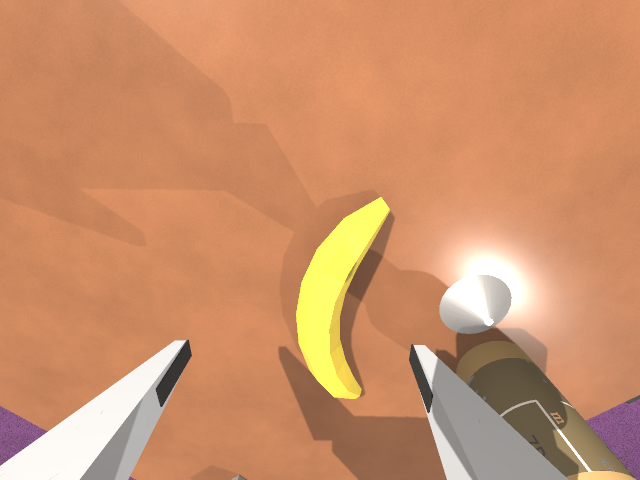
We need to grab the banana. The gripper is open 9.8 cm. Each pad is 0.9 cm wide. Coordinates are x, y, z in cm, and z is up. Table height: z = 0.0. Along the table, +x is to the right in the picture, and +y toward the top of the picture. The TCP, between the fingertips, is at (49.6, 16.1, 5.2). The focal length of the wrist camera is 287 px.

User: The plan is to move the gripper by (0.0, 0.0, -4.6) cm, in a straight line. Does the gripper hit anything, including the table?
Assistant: No

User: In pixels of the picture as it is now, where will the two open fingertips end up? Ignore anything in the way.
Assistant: (224, 292) and (388, 294)

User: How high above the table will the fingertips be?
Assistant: 0.6 cm

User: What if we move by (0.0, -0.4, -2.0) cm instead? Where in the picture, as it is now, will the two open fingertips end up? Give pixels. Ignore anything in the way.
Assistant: (208, 326) and (398, 330)

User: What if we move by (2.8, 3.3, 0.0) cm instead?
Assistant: (246, 284) and (490, 289)
